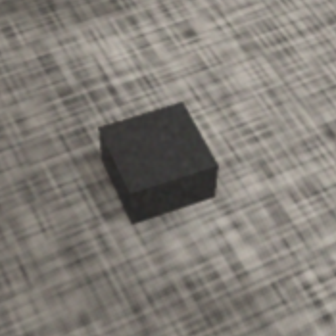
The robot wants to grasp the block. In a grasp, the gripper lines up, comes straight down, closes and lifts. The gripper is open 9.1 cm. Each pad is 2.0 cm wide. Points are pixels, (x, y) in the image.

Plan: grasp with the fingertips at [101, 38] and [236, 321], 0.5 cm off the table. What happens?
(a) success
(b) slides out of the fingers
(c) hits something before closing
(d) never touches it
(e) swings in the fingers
a
